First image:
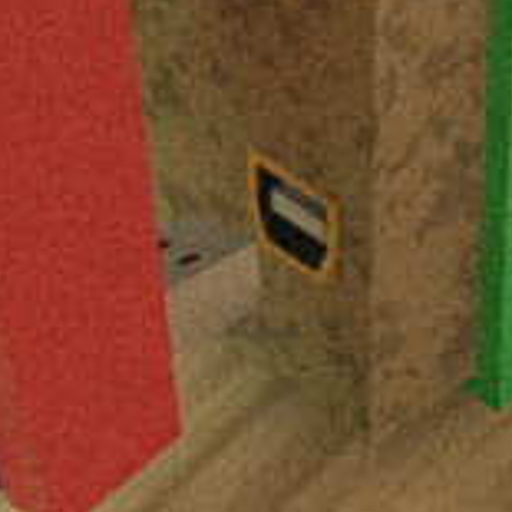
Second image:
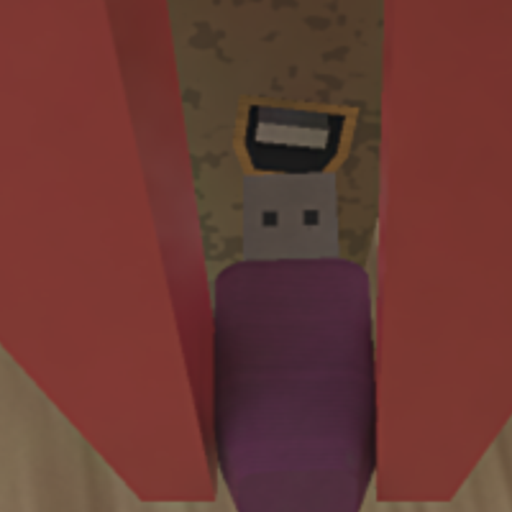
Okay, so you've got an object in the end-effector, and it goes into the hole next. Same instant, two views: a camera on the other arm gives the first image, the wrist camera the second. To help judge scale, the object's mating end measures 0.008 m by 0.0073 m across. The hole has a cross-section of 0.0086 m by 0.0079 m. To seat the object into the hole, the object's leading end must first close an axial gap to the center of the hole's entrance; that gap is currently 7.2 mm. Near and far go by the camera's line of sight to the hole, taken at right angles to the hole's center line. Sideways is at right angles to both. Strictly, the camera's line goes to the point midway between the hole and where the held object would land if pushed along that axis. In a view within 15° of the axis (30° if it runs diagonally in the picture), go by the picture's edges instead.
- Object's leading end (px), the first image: (228, 262)
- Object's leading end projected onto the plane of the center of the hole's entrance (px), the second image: (290, 143)
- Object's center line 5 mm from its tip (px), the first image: (184, 287)
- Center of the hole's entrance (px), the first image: (292, 220)
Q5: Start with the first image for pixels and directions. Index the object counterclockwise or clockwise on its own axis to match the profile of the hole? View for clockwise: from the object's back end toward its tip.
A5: Clockwise
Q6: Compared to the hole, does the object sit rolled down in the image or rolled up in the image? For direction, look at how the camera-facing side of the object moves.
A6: Up
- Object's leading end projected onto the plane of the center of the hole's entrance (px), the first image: (291, 222)
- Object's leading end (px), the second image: (290, 203)
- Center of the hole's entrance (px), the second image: (292, 142)
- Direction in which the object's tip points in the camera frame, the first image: [0.68, -0.32, 0.66]
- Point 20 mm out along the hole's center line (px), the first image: (114, 334)
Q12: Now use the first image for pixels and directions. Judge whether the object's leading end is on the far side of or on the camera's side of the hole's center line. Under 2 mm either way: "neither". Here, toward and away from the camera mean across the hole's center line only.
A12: neither
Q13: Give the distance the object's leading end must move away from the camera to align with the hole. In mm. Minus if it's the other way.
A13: -0.3
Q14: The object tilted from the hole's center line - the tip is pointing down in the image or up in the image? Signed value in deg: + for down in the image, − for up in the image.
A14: +2
